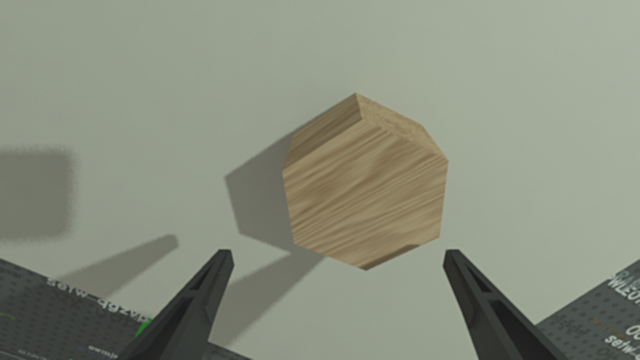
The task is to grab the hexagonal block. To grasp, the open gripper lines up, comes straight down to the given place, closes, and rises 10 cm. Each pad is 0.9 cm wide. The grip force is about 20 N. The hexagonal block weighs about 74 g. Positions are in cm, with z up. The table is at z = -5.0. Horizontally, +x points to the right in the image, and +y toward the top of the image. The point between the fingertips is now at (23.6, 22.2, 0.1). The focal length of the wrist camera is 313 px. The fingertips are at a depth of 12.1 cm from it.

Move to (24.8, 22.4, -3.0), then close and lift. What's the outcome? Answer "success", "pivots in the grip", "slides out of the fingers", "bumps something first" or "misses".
success

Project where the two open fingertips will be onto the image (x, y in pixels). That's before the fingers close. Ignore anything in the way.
(276, 210) and (450, 209)

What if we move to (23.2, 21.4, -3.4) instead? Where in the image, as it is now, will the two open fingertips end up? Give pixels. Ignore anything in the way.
(246, 220) and (409, 220)

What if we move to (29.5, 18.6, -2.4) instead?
(371, 280) and (535, 281)

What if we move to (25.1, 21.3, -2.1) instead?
(281, 240) and (459, 240)

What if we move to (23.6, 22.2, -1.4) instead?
(243, 232) and (432, 232)
